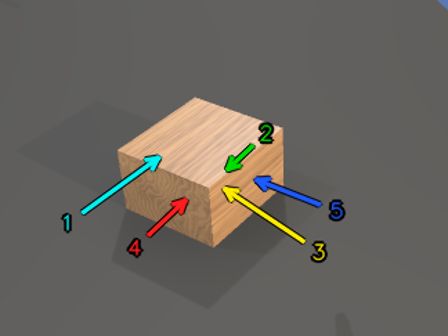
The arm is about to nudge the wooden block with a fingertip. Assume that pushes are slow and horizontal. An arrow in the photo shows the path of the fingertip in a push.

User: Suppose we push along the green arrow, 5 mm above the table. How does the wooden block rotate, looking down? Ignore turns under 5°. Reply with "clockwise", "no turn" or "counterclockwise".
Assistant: no turn
